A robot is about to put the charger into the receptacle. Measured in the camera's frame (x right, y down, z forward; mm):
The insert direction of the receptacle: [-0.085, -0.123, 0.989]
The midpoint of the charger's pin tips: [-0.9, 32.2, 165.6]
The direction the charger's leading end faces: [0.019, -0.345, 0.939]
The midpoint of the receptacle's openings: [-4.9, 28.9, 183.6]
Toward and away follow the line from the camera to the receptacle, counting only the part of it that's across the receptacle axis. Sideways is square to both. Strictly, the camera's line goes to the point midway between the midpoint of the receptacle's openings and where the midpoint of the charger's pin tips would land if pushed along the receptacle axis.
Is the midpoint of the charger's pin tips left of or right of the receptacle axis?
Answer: right
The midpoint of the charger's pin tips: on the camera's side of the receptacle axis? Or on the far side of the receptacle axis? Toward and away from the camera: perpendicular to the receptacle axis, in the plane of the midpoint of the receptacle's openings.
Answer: far side
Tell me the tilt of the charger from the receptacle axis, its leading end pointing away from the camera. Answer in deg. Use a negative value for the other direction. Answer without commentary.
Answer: -11.6
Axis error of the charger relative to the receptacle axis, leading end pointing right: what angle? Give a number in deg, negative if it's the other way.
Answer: 8.5
